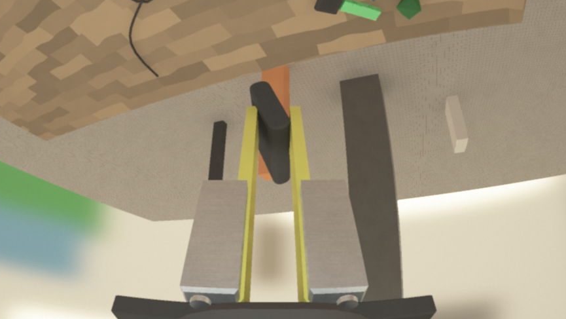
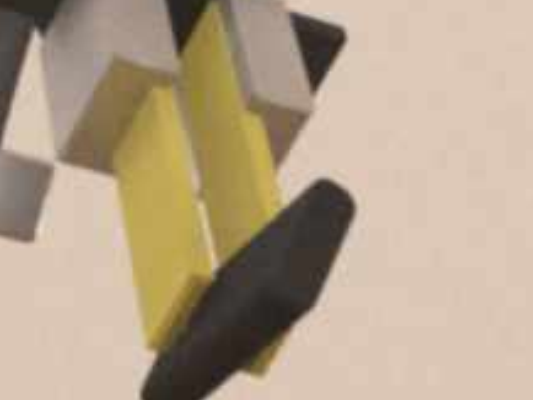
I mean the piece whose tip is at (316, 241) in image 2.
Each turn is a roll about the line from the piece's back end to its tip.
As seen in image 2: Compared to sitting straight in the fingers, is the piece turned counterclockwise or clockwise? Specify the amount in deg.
22.2 deg clockwise
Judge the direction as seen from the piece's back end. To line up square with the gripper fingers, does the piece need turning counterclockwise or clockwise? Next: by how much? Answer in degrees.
22.2 deg clockwise
